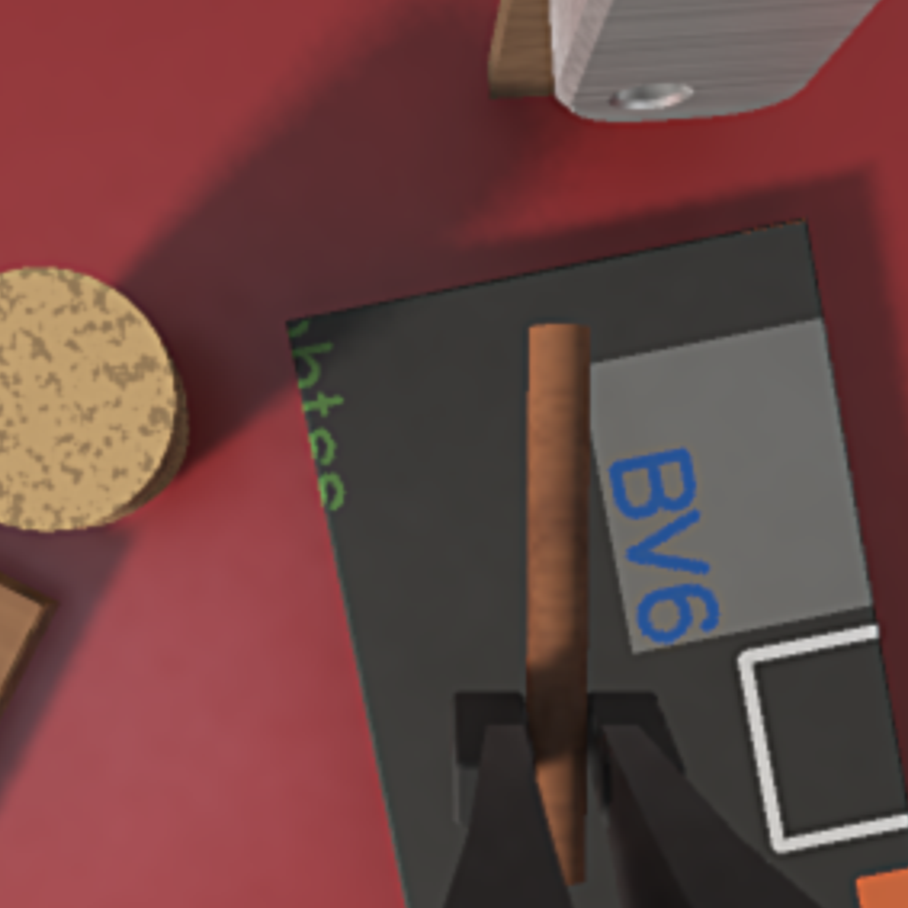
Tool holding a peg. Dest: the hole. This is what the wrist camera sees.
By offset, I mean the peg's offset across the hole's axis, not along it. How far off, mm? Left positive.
11 mm

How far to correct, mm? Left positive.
-11 mm

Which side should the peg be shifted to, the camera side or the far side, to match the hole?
The far side, 7 mm.

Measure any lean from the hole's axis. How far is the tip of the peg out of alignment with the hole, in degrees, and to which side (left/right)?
4 degrees, right

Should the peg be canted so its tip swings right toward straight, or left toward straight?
Left
